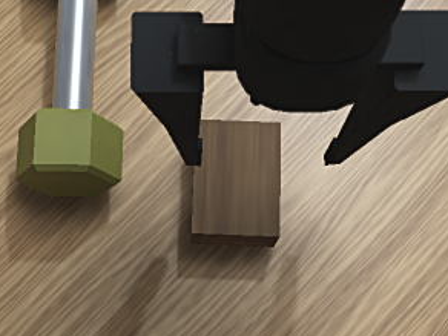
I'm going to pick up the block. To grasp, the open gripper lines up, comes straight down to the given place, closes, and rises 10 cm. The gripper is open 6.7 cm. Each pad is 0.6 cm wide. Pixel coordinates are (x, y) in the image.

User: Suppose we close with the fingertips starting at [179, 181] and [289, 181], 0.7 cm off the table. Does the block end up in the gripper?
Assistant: Yes
